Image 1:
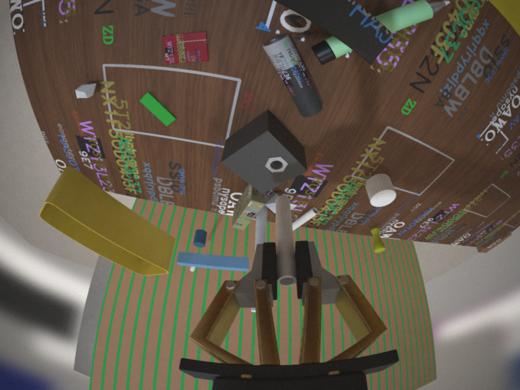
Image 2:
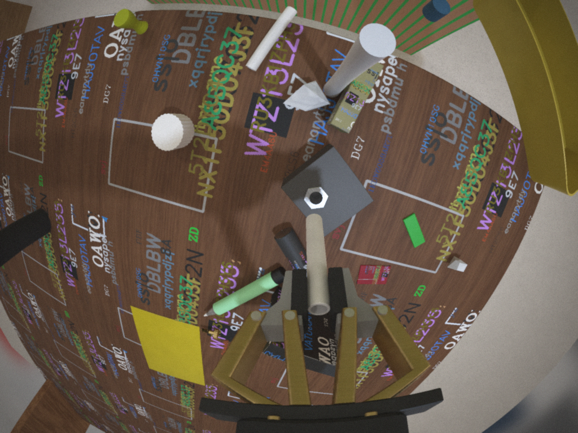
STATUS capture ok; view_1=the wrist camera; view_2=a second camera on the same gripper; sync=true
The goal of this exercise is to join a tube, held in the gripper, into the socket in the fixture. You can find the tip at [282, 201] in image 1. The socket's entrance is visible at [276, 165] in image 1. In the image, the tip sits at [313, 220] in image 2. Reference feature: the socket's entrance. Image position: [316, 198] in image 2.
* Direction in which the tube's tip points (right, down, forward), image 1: [0.04, -0.59, 0.81]

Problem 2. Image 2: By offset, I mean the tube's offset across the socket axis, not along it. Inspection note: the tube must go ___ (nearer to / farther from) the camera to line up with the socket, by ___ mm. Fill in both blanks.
Nearer to, 3 mm

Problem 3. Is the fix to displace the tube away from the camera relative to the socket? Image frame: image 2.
No
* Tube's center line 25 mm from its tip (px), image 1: [283, 223]
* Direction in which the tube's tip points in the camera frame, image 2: [0.04, -0.59, 0.81]
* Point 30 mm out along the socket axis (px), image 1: [277, 190]

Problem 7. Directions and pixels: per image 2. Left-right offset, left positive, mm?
4 mm

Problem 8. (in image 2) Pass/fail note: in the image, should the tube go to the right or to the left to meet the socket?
To the right
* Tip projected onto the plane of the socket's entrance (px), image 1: [281, 162]
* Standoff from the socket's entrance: 43 mm
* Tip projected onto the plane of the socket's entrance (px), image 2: [311, 201]
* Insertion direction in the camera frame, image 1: [0.03, -0.79, 0.62]

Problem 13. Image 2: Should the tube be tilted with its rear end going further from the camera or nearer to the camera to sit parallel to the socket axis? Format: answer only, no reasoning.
Nearer

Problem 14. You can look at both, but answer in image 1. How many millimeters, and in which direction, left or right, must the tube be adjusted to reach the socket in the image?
4 mm, left

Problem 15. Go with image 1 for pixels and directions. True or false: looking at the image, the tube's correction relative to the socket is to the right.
False
